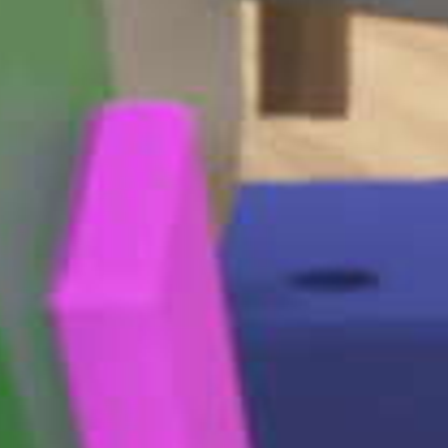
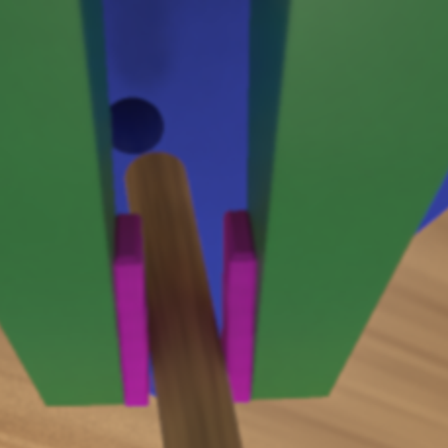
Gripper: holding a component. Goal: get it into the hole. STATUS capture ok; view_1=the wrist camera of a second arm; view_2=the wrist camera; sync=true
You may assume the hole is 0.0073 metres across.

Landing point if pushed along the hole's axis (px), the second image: x=154, y=126
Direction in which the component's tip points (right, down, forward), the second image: [-0.14, -0.79, 0.60]
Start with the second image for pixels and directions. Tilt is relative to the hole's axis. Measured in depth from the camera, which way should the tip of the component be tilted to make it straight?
Away from the camera
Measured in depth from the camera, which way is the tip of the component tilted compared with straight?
Toward the camera
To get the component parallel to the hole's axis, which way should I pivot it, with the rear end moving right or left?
Left
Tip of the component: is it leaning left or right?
Left.
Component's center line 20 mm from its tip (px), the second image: x=179, y=312
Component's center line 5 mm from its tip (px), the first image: x=303, y=48
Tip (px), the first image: x=302, y=119
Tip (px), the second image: x=155, y=177
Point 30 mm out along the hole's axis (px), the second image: x=131, y=280
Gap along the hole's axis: 11 mm
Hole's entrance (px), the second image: x=133, y=126
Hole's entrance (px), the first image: x=331, y=279
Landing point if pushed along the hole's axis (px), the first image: x=307, y=274
